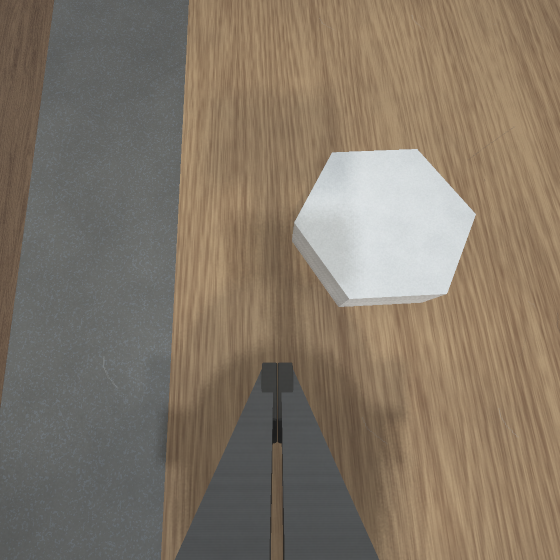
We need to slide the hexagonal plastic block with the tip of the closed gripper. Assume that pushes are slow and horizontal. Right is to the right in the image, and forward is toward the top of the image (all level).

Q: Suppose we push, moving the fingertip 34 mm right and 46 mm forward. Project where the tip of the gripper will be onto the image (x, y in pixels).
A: (347, 273)

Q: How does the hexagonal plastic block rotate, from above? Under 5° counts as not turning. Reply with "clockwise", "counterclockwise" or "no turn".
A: no turn

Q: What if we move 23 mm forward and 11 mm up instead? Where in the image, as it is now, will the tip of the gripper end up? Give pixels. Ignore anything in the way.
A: (277, 317)
